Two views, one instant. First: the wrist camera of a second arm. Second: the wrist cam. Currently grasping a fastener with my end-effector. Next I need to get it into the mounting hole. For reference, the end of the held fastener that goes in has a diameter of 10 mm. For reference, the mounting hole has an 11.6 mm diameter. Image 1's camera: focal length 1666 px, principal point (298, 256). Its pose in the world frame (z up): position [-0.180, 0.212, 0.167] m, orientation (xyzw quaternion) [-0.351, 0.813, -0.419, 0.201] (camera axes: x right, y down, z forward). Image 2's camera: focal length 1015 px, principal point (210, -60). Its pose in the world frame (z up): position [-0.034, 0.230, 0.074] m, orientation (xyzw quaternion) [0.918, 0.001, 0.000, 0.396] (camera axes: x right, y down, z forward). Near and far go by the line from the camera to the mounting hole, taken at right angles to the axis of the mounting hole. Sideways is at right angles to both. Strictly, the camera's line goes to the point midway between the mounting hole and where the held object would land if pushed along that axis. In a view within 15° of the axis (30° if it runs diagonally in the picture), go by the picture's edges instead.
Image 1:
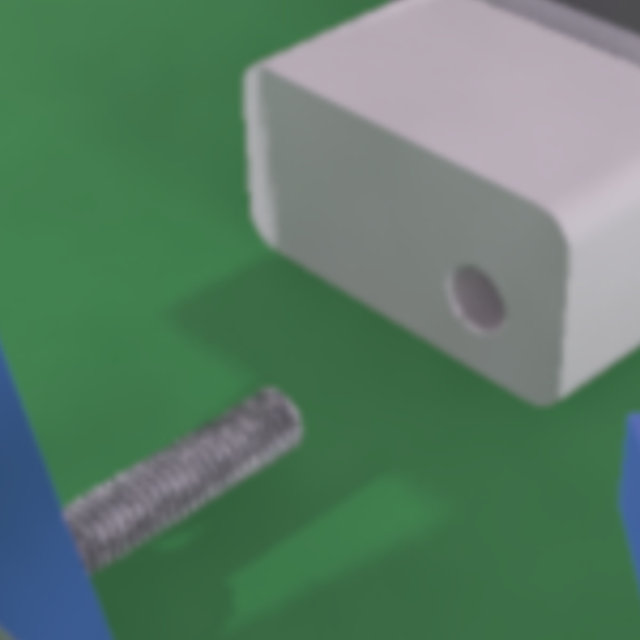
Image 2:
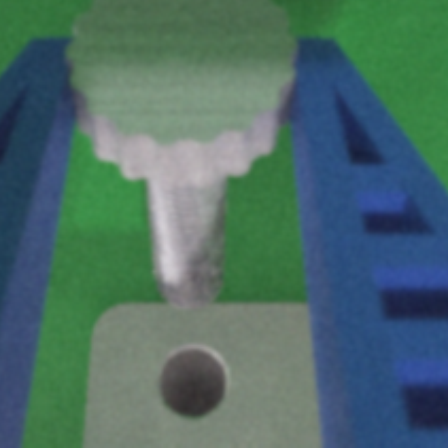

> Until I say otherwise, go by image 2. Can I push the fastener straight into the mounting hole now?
Yes. It's lined up and straight, so slide it straight in.

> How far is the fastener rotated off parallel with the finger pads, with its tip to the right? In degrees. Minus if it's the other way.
0
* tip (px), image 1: (281, 416)
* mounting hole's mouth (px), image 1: (475, 300)
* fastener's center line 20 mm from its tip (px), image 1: (174, 482)
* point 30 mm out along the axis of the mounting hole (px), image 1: (338, 383)
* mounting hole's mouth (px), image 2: (193, 380)
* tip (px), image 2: (189, 277)
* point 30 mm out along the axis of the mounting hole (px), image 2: (191, 307)
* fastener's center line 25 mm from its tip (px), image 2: (186, 188)
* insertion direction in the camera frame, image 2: [0.00, 0.69, 0.73]
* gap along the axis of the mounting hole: 42 mm
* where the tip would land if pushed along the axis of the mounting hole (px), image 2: (192, 383)
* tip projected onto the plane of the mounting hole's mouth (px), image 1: (476, 298)
